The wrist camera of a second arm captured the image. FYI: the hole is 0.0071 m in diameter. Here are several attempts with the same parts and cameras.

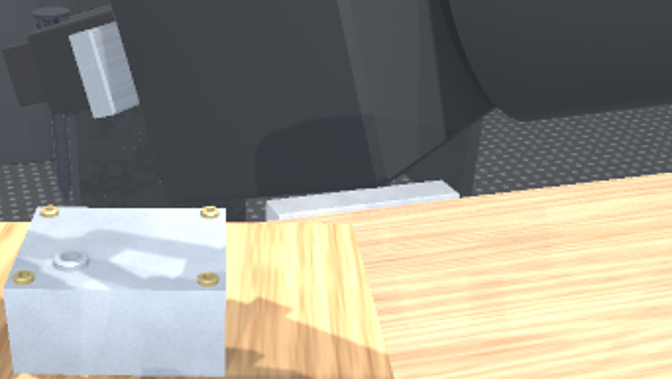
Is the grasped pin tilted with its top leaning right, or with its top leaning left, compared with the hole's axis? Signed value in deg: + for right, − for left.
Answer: 0
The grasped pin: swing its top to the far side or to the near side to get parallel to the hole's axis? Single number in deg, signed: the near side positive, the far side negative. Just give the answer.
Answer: 0
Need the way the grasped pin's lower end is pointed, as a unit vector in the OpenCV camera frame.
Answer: [0.02, 0.87, 0.50]

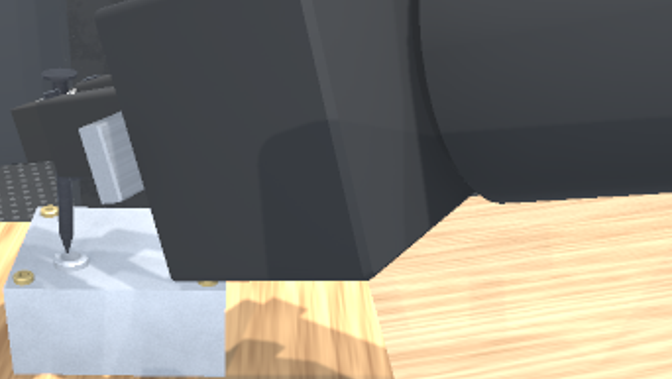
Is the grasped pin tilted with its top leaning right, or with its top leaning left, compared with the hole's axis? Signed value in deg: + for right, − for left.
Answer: 2
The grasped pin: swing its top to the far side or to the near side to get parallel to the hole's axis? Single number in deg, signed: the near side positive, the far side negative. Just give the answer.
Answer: 1
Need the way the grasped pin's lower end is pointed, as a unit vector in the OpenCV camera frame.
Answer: [-0.02, 0.88, 0.48]
